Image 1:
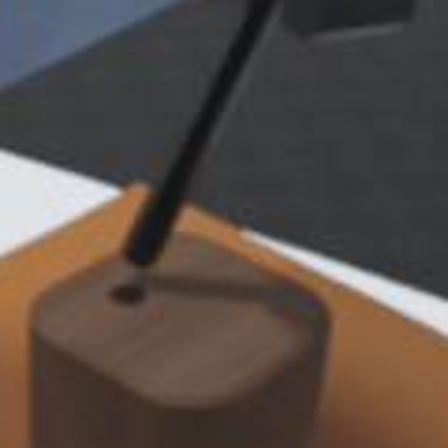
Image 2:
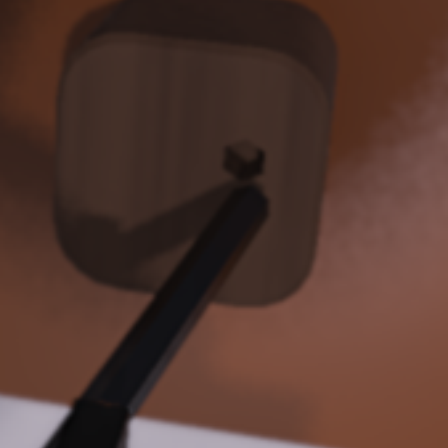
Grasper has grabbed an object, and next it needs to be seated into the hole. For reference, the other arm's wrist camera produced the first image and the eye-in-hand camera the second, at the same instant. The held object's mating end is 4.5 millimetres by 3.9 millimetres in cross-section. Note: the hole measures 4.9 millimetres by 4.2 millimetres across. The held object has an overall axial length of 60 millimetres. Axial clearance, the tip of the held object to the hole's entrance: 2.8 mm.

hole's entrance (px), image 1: [127, 294]
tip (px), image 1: [136, 259]
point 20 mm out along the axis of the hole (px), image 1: [135, 137]
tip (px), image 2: [252, 200]
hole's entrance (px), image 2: [243, 160]
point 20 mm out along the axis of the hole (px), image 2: [213, 257]
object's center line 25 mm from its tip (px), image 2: [128, 376]
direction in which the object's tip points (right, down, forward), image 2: [0.43, -0.42, 0.80]
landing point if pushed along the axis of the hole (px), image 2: [255, 188]
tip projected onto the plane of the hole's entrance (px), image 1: [135, 280]
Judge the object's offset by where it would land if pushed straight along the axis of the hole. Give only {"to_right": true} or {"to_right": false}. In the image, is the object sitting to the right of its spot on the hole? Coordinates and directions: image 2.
{"to_right": true}
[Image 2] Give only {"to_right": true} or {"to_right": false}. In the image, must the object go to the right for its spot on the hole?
{"to_right": false}
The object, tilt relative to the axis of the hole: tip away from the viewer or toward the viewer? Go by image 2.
toward
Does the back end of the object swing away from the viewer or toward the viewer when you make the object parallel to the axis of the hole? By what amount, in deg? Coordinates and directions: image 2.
toward, 15 degrees
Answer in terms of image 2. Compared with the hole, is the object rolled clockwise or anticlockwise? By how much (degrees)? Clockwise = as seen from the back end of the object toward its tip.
clockwise, 2 degrees
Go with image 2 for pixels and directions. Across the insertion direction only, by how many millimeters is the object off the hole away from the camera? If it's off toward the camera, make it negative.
+2.6 mm
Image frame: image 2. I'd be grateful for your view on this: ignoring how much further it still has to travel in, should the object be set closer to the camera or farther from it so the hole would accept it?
closer
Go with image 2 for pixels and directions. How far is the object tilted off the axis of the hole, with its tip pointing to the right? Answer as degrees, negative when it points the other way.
13
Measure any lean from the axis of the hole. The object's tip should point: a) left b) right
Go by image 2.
a
